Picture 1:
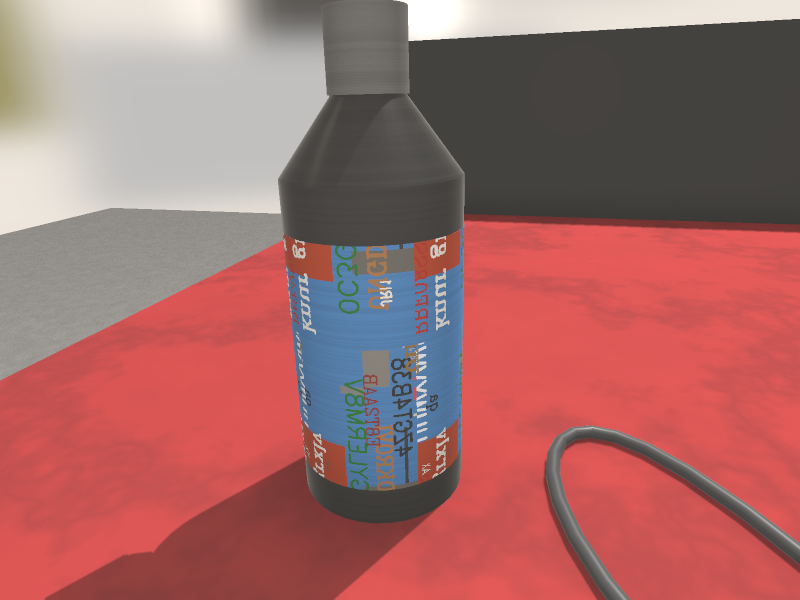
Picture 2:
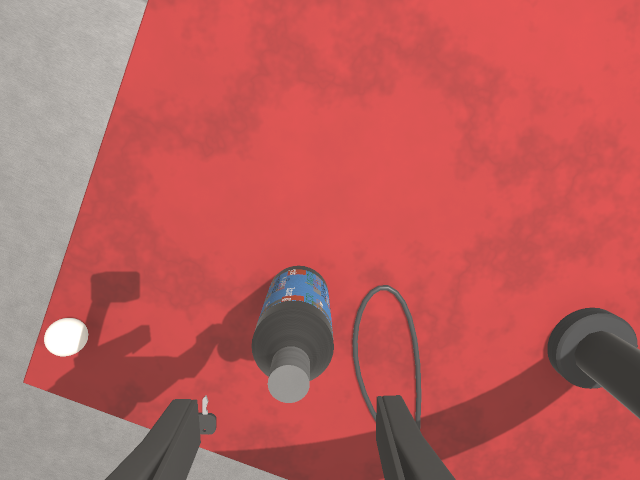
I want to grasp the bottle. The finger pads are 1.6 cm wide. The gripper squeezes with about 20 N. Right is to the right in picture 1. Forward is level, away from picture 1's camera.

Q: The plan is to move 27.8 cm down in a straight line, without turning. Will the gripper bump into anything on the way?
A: No
